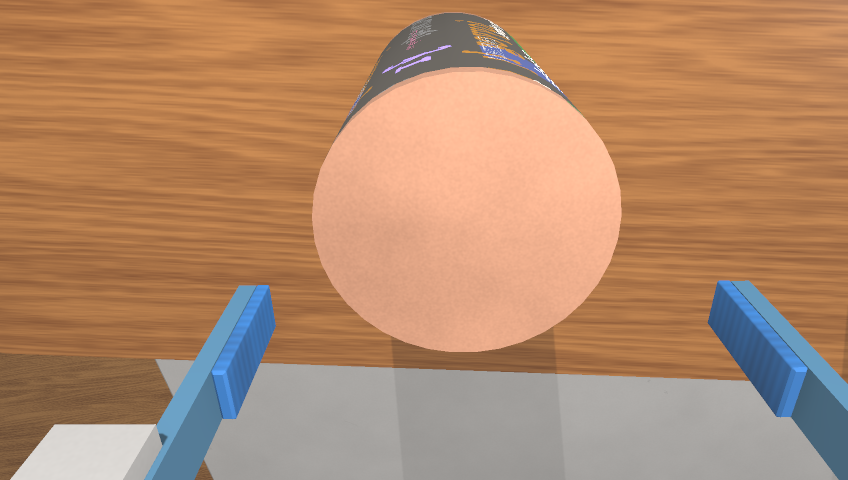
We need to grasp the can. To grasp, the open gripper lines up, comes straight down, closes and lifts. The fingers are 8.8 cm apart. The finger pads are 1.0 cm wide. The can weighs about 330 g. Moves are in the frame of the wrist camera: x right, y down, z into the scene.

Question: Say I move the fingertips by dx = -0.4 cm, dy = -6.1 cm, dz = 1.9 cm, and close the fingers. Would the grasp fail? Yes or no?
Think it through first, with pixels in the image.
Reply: Open fingertips: (277, 36) and (653, 28)
Their height above the table: 9.1 cm
Way in: clear.
The fingers overlap it by 3.1 cm from their tips.
They meet a corner or a slope.
That's too steep for friction to hold.
Answer: Yes

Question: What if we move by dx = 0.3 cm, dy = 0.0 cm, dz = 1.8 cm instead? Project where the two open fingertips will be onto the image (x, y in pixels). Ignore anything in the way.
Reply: (305, 296) and (684, 293)
